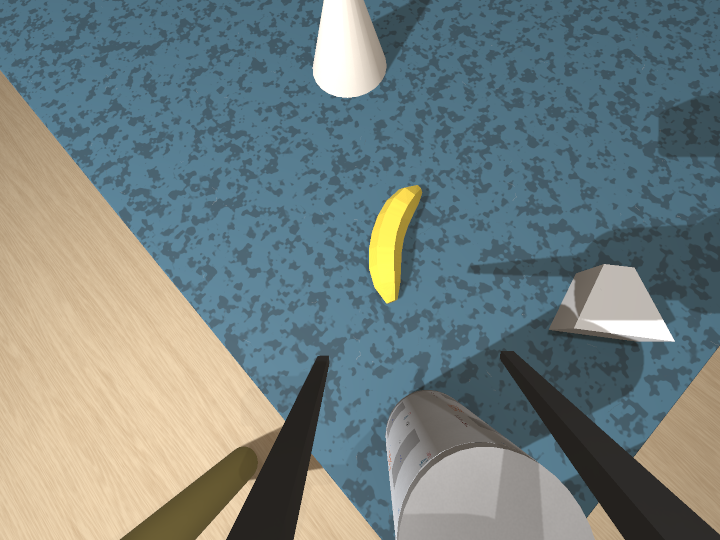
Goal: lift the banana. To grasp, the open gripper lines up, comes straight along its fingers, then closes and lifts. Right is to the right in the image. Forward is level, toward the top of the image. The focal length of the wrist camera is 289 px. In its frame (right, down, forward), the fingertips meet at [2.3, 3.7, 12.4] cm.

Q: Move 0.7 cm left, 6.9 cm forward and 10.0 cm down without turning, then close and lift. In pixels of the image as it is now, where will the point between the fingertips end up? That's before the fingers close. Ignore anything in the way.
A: [386, 261]

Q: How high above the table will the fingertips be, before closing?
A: 1.0 cm

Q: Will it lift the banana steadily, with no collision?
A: Yes.

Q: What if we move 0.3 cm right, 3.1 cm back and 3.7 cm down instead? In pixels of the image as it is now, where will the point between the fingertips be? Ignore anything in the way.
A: [413, 414]

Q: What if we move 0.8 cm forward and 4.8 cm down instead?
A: [402, 338]
